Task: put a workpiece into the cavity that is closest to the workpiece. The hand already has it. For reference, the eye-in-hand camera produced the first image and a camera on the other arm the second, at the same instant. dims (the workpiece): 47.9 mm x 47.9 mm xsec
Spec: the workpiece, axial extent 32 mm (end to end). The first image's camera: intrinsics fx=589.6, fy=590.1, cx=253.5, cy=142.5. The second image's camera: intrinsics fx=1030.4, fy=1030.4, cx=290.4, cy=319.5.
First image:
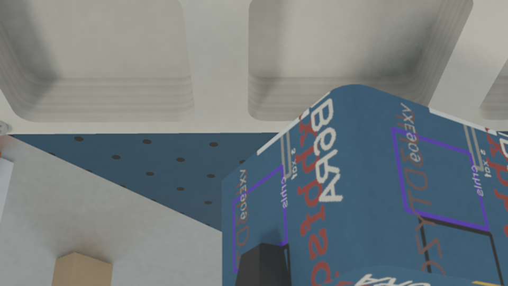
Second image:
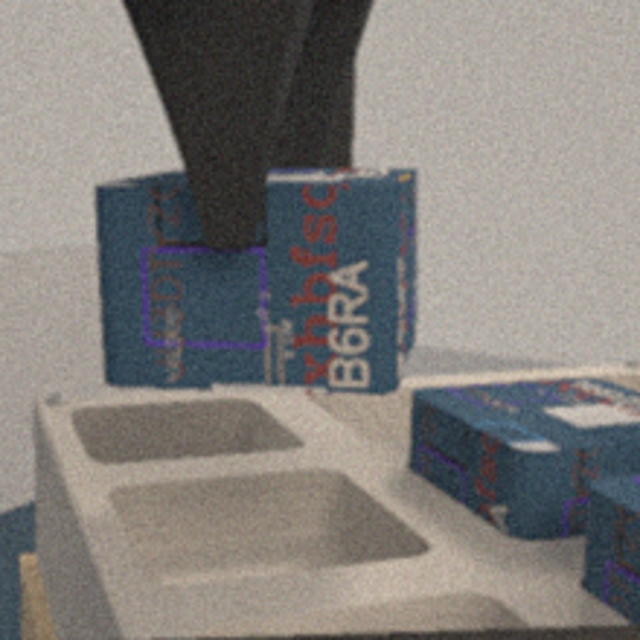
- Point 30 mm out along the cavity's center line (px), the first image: [361, 172]

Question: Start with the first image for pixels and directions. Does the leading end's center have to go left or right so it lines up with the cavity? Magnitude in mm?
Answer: Left, 0.6 mm
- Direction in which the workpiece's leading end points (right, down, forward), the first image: [-0.03, -0.87, 0.49]
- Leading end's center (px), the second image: [273, 356]
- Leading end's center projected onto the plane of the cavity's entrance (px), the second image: [270, 517]

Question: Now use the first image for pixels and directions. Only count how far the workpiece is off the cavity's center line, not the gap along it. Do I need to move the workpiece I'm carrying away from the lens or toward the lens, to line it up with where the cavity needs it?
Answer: I need to move it away from the lens.

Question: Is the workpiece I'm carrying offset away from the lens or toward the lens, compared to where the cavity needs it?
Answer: It's offset toward the lens.
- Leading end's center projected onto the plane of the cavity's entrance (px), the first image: [349, 59]
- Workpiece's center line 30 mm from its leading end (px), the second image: [269, 186]

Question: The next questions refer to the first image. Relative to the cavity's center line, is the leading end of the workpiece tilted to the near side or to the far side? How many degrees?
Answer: Near side, 3°

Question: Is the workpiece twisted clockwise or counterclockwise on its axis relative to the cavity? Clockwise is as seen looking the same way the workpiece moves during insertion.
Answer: Clockwise

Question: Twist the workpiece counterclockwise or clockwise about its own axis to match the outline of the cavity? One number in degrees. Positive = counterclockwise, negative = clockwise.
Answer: +30
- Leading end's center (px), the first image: [363, 166]
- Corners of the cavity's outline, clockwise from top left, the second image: [103, 487], [336, 466], [443, 553], [153, 589]
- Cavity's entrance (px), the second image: [259, 517]
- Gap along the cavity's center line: 29.7 mm
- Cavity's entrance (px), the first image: [347, 64]
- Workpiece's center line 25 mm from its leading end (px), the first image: [379, 280]

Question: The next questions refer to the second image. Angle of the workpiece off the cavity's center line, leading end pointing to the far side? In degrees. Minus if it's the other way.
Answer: +1
